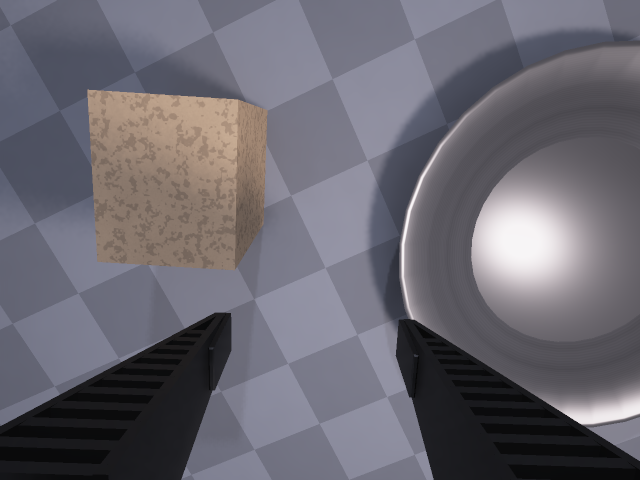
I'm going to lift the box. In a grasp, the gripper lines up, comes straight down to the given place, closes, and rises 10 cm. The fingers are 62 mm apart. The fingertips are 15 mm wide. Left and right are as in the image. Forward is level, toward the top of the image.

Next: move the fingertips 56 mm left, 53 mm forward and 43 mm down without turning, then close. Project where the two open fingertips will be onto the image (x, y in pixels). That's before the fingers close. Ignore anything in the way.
[117, 176] and [258, 182]

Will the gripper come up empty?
No.
